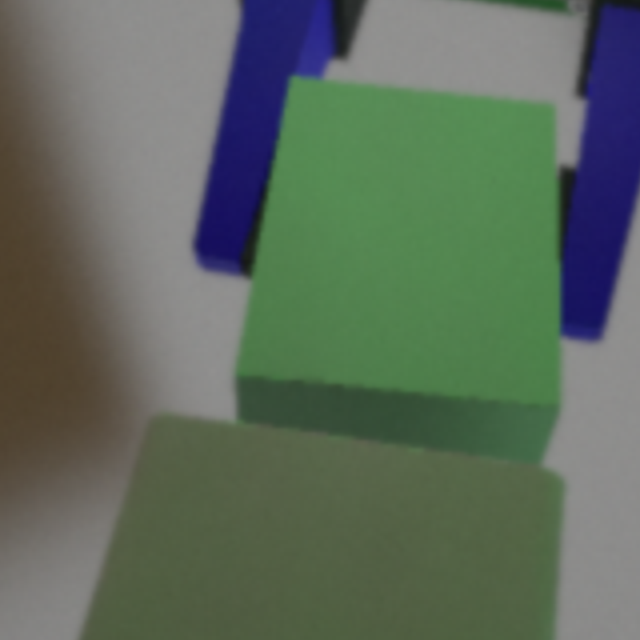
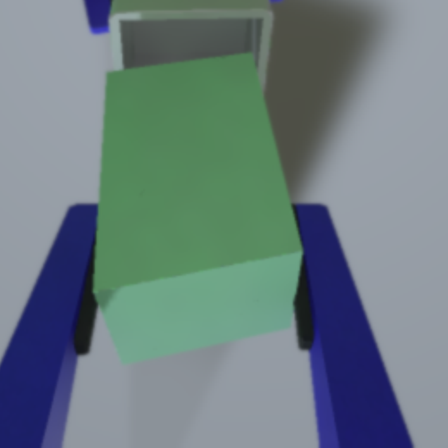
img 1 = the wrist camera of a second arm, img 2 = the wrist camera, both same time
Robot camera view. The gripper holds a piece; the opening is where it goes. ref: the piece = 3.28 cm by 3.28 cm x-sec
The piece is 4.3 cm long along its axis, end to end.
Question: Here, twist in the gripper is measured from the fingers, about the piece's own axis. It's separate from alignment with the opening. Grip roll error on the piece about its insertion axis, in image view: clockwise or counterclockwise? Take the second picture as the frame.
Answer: counterclockwise

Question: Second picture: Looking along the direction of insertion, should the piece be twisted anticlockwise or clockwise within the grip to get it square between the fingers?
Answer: clockwise

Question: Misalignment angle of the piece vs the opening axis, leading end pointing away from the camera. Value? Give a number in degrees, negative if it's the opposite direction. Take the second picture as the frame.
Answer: -3

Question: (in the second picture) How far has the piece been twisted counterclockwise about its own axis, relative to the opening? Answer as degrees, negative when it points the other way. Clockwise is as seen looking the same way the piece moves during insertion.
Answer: 4

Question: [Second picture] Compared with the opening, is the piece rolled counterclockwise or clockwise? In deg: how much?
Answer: counterclockwise, 4°

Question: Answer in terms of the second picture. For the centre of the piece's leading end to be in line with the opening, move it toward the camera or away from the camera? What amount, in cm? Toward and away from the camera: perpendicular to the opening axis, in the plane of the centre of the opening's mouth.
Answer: toward, 0.42 cm

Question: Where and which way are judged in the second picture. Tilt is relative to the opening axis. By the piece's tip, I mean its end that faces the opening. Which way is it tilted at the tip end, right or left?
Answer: left

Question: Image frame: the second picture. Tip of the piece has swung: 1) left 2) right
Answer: 1
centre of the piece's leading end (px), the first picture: (387, 467)
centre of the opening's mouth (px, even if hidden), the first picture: (358, 520)
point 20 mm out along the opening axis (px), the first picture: (389, 350)
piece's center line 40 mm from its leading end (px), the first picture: (411, 190)
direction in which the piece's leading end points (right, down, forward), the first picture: [-0.07, 0.74, -0.66]
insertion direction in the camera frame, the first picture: [-0.15, 0.77, -0.62]
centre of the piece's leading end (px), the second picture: (185, 107)
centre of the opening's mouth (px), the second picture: (191, 70)
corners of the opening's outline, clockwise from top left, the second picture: (119, 20), (263, 17), (252, 112), (127, 117)
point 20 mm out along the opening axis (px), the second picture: (192, 138)
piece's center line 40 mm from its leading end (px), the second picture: (203, 295)
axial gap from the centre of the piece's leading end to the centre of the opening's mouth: 0.79 cm
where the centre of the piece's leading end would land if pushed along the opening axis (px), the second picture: (185, 82)
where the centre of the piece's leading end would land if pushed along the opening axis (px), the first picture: (375, 538)
